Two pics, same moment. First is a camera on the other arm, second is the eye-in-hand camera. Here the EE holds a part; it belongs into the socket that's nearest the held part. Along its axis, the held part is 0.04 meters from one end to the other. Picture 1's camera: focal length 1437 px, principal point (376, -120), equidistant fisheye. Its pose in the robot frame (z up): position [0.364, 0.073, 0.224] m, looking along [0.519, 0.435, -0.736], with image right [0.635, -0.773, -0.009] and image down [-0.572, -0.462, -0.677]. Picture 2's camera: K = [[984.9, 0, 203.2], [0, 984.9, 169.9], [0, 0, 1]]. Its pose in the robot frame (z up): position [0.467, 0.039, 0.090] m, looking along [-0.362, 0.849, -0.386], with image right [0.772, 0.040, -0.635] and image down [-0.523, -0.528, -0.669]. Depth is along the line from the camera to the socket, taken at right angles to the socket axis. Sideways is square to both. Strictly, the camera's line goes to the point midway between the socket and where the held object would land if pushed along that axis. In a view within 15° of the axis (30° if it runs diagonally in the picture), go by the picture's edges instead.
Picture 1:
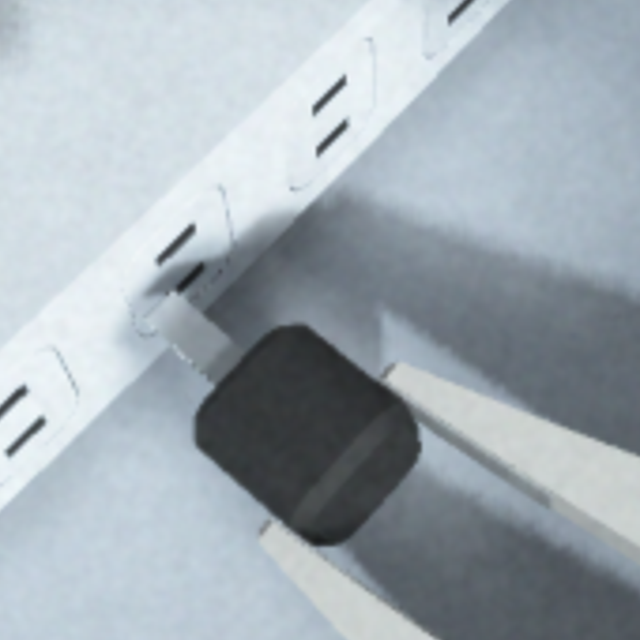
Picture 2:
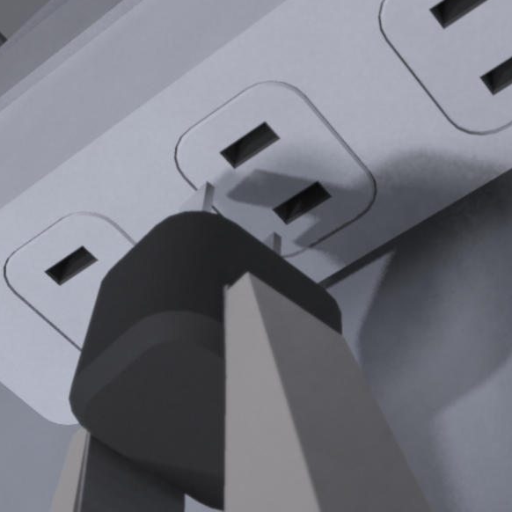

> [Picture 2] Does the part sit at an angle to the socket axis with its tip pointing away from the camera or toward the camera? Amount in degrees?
0°
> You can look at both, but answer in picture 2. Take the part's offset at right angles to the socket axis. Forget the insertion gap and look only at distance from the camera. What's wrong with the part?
Too far from the camera.
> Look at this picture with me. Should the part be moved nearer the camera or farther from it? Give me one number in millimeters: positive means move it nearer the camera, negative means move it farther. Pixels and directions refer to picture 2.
+4.4 mm
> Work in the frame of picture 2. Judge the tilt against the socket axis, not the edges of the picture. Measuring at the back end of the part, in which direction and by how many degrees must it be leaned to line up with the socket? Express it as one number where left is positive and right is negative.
-3°
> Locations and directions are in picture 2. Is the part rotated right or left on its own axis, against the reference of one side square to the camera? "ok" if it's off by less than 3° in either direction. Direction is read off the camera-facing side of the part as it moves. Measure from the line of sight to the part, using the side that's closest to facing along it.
Right
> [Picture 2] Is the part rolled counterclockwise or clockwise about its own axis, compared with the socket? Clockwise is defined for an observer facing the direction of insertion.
Counterclockwise
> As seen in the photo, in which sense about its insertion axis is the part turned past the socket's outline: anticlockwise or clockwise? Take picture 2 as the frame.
anticlockwise
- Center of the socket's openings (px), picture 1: (181, 263)
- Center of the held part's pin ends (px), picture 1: (170, 318)
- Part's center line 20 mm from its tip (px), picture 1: (265, 400)
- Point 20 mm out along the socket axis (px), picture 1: (278, 339)
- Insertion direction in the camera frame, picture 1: [-0.77, -0.46, 0.44]
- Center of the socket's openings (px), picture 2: (276, 174)
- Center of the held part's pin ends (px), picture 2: (230, 220)
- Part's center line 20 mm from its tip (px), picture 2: (219, 311)
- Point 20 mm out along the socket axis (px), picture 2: (279, 256)
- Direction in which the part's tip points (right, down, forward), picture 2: [0.09, -0.53, 0.84]
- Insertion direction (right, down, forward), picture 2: [0.04, -0.53, 0.85]
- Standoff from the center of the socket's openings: 0.55 cm
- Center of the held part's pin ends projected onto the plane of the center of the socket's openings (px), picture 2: (231, 199)
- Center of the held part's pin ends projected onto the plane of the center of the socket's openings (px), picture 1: (144, 296)
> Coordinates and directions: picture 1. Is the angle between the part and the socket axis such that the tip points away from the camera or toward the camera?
Away
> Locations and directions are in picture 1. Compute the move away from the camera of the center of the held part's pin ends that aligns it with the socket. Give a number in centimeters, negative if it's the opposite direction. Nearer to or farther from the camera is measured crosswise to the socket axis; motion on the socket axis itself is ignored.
0.27
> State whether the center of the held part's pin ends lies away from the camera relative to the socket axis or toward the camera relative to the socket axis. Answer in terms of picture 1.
Toward
